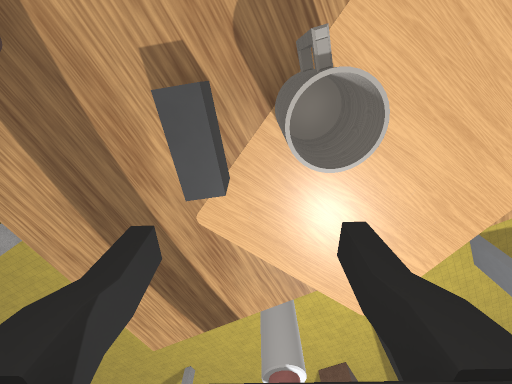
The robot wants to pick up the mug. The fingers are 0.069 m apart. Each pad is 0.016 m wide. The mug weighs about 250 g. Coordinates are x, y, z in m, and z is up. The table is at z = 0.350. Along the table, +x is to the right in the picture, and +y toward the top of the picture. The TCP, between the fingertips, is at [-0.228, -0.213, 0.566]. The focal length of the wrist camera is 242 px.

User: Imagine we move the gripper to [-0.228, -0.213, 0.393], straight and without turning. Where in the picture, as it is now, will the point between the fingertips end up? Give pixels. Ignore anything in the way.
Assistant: [252, 137]

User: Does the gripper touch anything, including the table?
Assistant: Yes.

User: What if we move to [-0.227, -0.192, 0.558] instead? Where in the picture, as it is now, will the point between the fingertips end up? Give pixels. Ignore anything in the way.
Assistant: [251, 184]

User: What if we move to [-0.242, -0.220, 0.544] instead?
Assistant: [220, 226]
